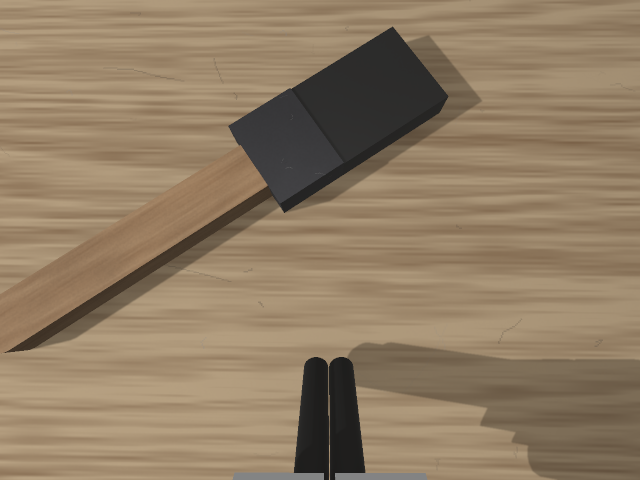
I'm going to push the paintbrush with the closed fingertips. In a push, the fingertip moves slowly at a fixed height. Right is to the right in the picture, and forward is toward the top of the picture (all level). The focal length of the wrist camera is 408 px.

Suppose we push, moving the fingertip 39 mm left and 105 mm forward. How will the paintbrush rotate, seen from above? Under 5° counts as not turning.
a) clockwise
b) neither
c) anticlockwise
c

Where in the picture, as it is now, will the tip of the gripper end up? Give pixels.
(221, 78)

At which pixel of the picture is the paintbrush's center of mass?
(245, 178)

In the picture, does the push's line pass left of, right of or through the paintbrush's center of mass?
Right of it

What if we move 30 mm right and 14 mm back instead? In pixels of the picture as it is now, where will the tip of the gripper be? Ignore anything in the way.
(423, 421)
